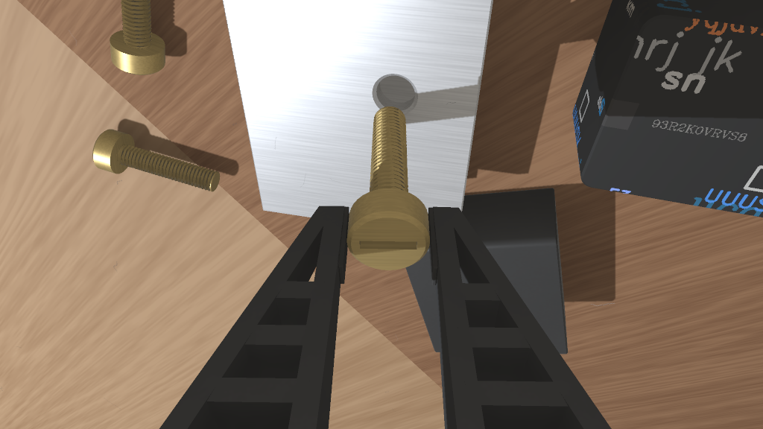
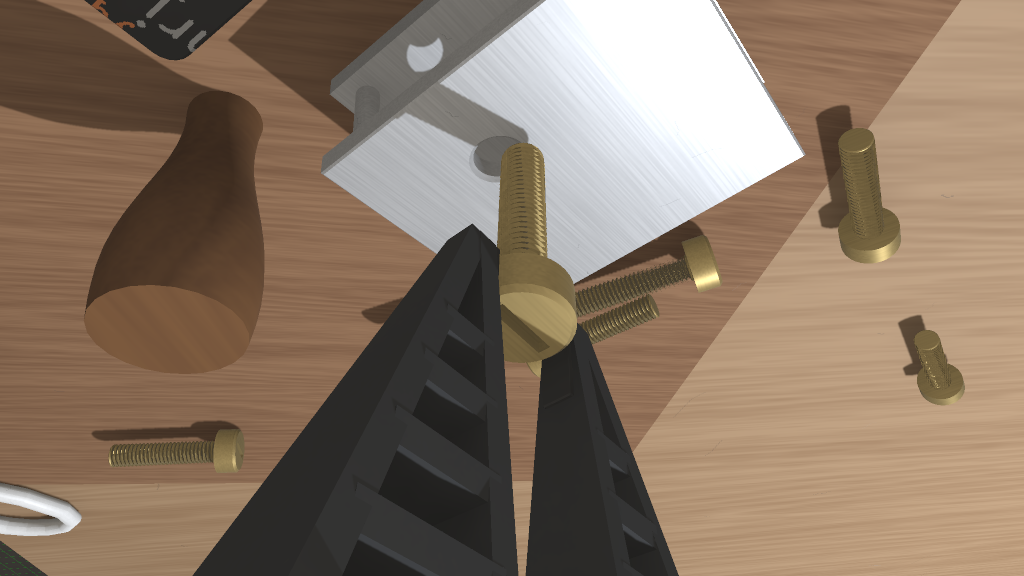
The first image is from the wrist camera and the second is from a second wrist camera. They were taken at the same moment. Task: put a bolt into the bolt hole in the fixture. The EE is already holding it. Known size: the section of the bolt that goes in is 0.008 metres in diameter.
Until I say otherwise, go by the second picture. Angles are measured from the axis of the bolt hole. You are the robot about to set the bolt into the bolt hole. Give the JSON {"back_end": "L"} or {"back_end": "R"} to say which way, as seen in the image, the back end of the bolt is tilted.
{"back_end": "L"}

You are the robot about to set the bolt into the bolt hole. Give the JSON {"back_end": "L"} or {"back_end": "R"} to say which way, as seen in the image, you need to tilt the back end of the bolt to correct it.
{"back_end": "R"}

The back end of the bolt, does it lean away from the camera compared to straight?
No

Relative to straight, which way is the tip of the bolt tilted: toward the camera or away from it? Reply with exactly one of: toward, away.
away

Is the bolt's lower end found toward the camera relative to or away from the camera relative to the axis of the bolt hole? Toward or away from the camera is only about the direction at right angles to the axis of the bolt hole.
toward

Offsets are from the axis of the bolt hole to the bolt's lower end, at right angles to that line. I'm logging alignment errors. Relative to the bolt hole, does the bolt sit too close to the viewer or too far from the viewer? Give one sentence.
It sits too close to the viewer.
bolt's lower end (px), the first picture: [389, 119]
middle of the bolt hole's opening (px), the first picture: [394, 95]
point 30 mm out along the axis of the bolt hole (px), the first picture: [366, 168]
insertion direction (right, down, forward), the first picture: [0.20, -0.65, 0.74]
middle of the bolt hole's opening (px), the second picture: [499, 160]
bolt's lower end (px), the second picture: [522, 160]
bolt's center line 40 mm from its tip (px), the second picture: [521, 315]
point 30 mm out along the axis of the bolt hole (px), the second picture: [515, 283]
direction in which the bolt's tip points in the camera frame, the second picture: [0.01, -0.66, 0.75]
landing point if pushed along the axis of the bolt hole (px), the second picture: [520, 148]
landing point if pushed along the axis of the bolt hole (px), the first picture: [392, 112]
